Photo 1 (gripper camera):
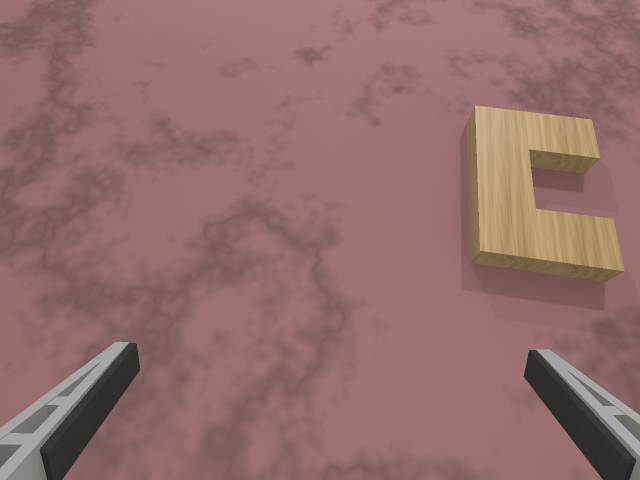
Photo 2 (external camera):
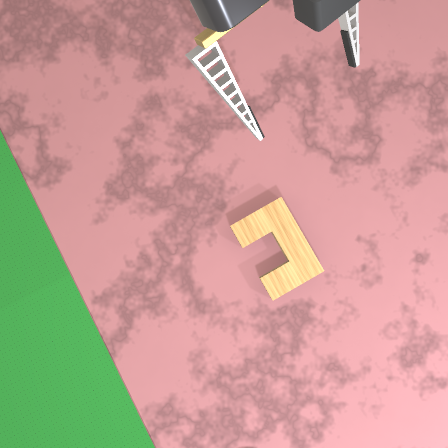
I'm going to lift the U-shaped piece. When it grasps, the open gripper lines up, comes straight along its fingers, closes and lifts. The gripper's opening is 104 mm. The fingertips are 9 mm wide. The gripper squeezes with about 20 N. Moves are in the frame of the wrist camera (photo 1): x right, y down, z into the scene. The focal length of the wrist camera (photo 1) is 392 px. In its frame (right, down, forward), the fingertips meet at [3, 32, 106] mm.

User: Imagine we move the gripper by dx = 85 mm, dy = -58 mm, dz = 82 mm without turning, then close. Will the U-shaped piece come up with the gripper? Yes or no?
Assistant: Yes

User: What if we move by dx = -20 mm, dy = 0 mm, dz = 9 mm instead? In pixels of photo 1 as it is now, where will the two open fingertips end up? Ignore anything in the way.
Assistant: [85, 346] and [440, 353]

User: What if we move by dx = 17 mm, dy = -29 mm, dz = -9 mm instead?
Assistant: [191, 248] and [614, 255]
